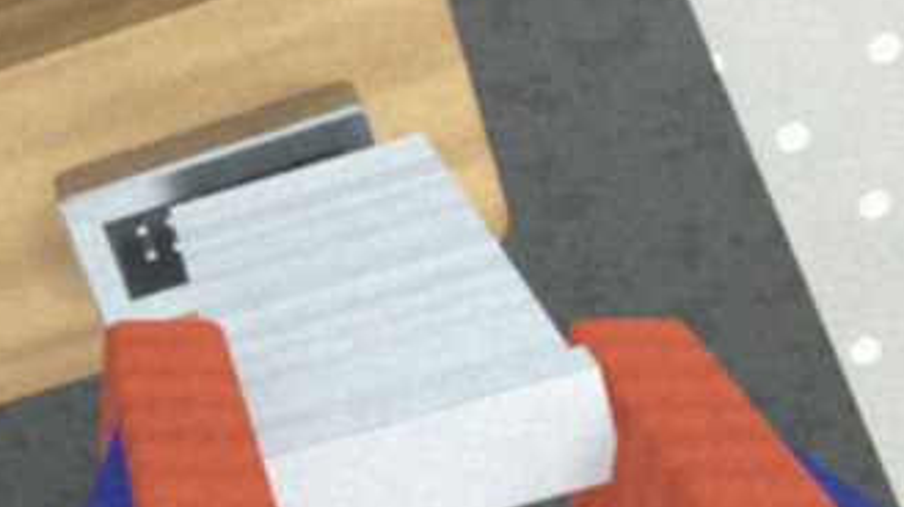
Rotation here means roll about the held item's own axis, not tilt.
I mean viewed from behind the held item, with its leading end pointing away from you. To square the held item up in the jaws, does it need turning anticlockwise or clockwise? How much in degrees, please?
Clockwise, 19 degrees
